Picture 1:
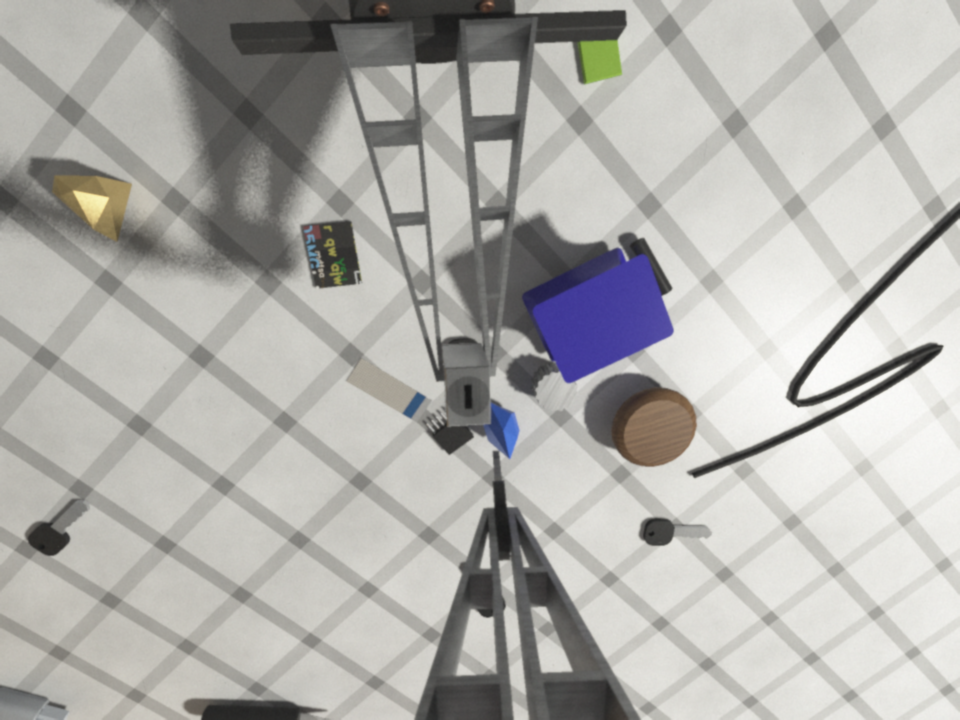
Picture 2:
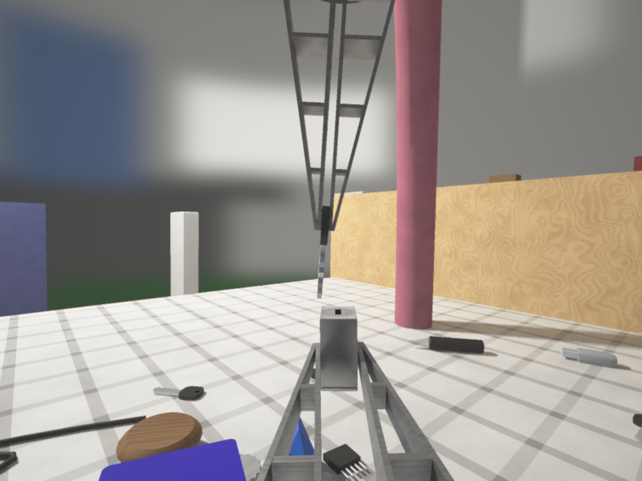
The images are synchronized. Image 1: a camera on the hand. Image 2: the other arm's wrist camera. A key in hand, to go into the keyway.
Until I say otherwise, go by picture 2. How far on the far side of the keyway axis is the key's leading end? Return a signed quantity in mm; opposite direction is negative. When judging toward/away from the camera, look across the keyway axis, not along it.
23
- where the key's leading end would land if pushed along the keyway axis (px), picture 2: (319, 300)
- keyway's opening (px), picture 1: (468, 396)
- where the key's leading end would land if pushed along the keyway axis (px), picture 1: (495, 455)
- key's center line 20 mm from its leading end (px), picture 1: (498, 489)
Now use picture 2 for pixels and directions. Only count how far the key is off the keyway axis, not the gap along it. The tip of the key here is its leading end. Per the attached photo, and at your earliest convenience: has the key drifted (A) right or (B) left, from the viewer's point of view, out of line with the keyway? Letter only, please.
B
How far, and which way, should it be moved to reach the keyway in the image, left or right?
9 mm right
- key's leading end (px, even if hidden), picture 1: (496, 457)
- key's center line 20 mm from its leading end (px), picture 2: (322, 257)
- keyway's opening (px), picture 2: (338, 312)
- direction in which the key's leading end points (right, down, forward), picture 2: [-0.08, 1.00, 0.05]
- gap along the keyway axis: 1 mm
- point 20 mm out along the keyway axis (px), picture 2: (337, 264)
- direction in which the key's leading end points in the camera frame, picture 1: [-0.01, -0.30, 0.95]
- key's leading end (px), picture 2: (319, 297)
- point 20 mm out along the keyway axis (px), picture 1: (473, 421)
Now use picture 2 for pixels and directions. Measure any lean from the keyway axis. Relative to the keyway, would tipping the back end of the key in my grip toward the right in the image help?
No
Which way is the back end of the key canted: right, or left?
It's canted right.
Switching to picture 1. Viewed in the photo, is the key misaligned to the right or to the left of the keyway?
Right
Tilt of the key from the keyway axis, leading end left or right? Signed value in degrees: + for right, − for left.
5
